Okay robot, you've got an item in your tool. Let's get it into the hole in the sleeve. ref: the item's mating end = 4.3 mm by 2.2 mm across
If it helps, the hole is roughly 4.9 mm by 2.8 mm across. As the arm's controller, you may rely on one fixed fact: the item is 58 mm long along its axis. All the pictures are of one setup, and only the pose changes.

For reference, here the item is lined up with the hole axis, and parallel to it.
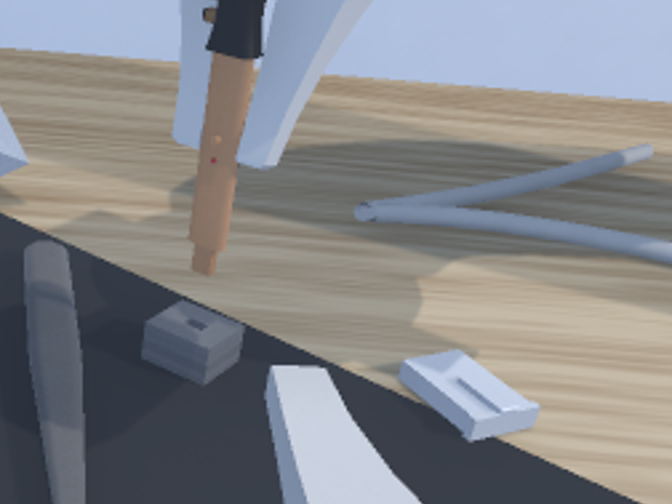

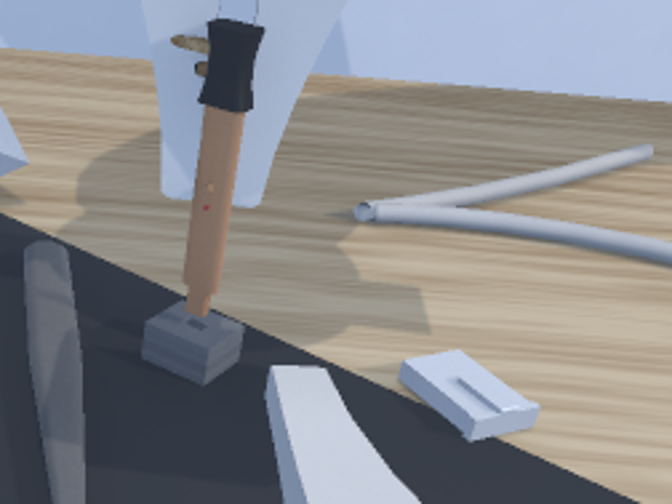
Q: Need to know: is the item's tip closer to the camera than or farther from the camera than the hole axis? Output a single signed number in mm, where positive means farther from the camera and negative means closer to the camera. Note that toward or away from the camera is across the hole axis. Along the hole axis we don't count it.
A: 0.0
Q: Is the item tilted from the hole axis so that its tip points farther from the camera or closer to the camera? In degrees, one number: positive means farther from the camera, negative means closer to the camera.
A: 0
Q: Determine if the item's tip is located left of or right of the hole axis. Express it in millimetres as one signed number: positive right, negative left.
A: 0.0

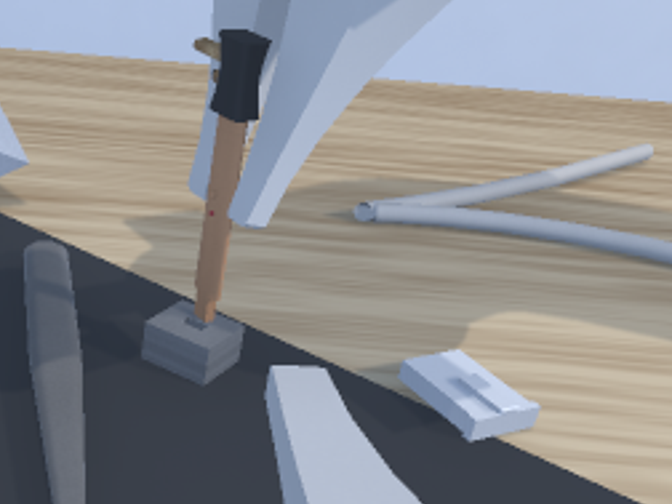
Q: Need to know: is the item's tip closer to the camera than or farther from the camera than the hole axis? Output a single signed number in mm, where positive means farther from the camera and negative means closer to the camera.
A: 2.7
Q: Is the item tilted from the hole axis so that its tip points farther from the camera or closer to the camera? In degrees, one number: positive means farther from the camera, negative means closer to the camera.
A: 0
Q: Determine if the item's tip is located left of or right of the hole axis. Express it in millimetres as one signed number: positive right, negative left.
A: 1.6

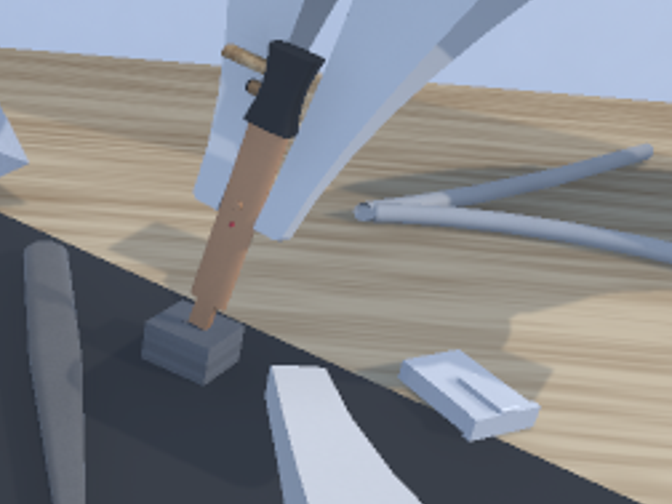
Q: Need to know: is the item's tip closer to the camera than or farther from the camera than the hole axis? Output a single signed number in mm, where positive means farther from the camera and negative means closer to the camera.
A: -1.2
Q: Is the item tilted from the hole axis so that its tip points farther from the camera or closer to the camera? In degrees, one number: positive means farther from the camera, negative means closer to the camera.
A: 0
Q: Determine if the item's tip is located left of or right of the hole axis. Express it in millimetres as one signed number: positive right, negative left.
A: 0.9

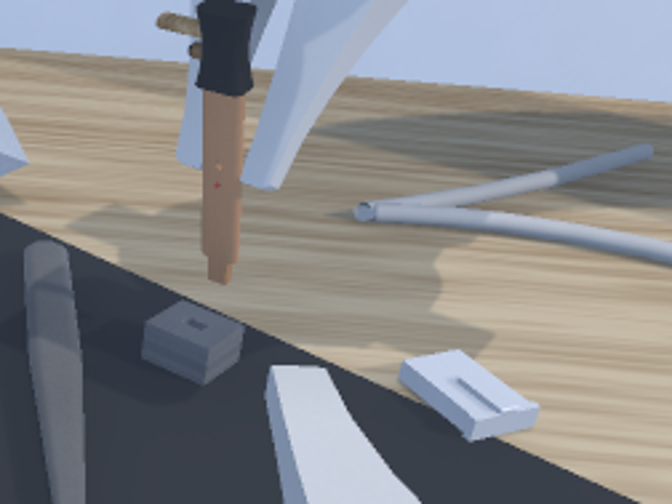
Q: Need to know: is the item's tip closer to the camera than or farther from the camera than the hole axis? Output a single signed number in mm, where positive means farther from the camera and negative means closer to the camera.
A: 5.1
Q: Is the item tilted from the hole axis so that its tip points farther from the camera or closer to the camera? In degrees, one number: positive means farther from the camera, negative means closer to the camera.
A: 11
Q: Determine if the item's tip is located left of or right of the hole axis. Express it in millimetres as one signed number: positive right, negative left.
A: 3.7

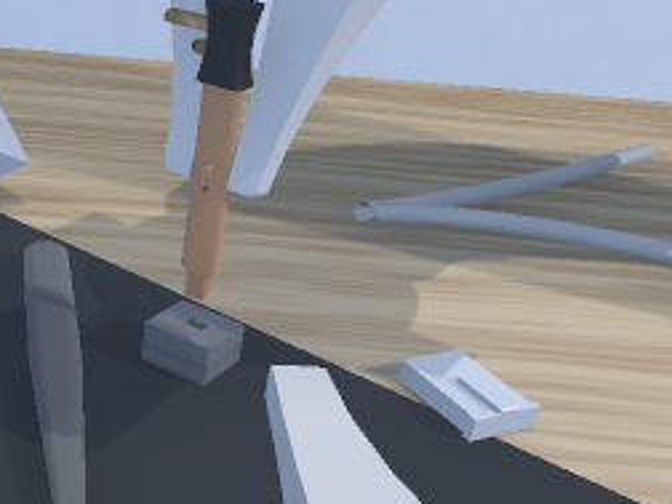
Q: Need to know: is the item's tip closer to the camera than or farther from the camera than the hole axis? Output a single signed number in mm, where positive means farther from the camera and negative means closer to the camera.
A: -1.1
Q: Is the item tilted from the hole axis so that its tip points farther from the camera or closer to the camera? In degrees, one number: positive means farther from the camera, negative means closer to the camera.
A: 1
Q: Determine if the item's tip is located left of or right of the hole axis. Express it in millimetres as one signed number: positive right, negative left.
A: -0.7

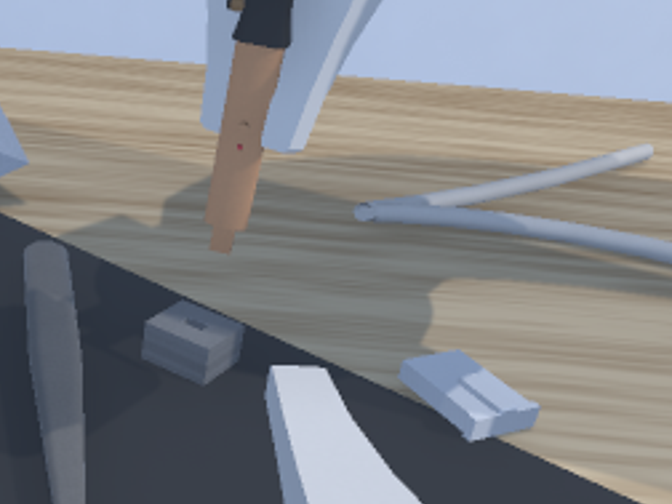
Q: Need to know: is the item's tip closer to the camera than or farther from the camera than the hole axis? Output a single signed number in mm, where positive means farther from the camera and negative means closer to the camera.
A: 0.9
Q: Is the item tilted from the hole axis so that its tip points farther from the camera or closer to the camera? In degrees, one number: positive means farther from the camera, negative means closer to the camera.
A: 9
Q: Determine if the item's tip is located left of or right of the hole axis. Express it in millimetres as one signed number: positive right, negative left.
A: 2.9
